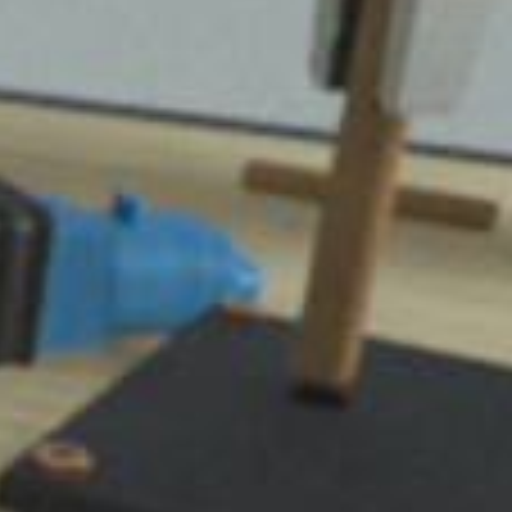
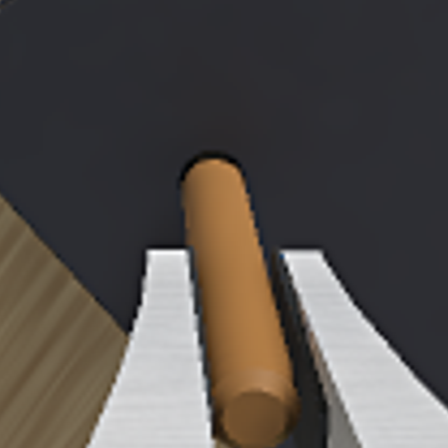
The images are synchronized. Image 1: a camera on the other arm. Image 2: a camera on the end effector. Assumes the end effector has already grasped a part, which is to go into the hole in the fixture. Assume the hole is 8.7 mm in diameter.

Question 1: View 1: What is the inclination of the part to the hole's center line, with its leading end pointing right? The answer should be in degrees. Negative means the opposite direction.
0.0
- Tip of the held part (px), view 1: [318, 381]
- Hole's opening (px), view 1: [315, 396]
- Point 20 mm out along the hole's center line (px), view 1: [349, 239]
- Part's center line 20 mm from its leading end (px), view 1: [352, 224]
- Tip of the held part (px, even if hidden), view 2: [212, 186]
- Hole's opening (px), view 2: [211, 182]
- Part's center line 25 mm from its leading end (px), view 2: [225, 255]
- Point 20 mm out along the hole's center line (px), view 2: [221, 234]
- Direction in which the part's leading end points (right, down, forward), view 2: [0.00, -0.40, 0.92]
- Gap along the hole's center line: 2 mm
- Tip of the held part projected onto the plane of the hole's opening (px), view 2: [211, 182]
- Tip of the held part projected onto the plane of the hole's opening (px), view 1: [315, 396]
